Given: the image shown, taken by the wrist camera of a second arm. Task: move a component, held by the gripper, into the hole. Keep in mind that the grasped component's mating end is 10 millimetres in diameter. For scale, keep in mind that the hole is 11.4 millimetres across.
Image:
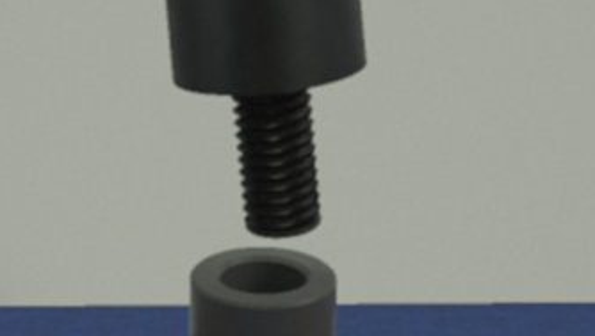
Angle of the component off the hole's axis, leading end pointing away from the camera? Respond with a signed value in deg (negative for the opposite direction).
0
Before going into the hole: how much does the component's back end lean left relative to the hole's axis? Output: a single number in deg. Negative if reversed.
6
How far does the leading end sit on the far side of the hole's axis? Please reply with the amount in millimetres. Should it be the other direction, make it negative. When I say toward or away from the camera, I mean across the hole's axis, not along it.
-3
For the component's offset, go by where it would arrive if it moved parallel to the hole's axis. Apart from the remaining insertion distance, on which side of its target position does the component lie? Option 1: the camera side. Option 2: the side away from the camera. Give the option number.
1
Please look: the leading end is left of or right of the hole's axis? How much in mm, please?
right, 2 mm
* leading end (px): (283, 225)
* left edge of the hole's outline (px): (220, 272)
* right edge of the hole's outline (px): (306, 275)
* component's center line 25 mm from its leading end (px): (265, 30)
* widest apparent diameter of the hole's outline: 86 px
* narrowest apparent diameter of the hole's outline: 35 px
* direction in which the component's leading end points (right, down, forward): [0.11, 0.94, 0.33]
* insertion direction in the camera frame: [0.00, 0.94, 0.34]
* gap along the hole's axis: 8 mm
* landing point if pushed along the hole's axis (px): (281, 282)
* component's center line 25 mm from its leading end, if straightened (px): (288, 30)
